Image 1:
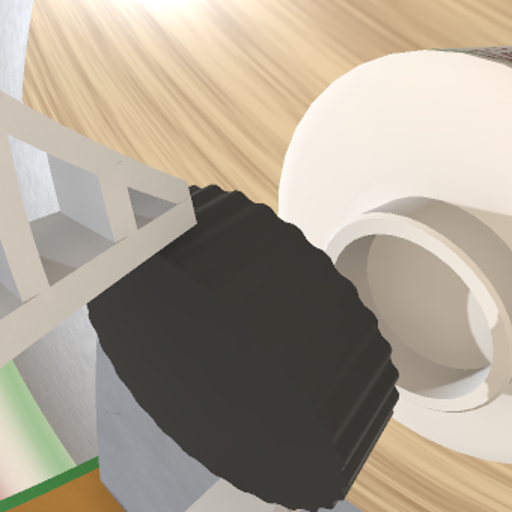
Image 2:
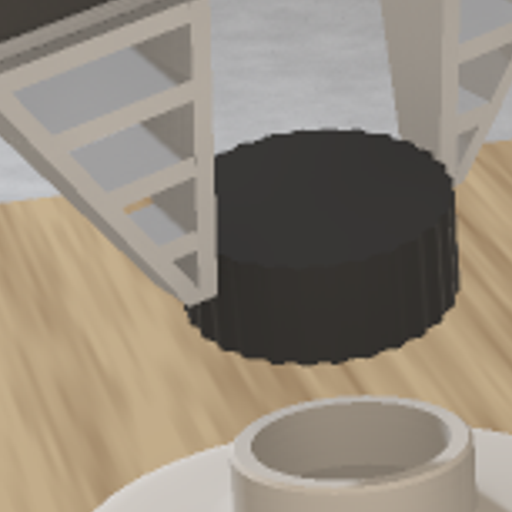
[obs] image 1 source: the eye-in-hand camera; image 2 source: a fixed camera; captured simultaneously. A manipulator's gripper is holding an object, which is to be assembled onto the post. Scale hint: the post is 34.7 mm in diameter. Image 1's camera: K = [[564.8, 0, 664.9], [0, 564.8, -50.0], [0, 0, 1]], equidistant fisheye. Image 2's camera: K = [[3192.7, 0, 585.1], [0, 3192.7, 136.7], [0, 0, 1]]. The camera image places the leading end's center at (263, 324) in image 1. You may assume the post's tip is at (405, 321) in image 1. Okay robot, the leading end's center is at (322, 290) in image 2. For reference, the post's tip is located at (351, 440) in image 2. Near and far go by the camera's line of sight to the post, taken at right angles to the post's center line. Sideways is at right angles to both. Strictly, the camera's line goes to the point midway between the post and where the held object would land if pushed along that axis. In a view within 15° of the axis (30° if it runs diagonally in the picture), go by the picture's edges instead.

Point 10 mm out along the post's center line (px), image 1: (368, 350)
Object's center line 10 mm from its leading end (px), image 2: (317, 230)
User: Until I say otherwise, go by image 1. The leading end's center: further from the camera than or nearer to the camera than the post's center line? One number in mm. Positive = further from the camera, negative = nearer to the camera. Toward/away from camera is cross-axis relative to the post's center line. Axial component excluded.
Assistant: 5
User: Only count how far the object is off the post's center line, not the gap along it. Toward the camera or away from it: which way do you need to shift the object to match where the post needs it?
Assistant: Toward
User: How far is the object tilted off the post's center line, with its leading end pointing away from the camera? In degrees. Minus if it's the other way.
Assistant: 2
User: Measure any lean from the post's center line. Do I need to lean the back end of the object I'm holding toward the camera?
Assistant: No.
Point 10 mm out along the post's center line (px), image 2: (347, 374)
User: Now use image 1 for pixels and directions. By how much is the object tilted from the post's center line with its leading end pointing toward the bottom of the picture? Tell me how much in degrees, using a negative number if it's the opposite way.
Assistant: -11
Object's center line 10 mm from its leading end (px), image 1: (220, 364)
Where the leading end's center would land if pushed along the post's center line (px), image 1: (346, 280)
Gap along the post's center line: 19 mm
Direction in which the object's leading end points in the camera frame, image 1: [-0.01, 0.01, 1.00]
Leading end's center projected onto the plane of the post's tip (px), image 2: (329, 411)
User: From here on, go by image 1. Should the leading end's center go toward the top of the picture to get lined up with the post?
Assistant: No
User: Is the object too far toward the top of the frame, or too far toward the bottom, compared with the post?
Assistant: Too far toward the top
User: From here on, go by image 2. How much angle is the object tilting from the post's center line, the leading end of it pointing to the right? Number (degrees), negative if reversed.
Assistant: 1
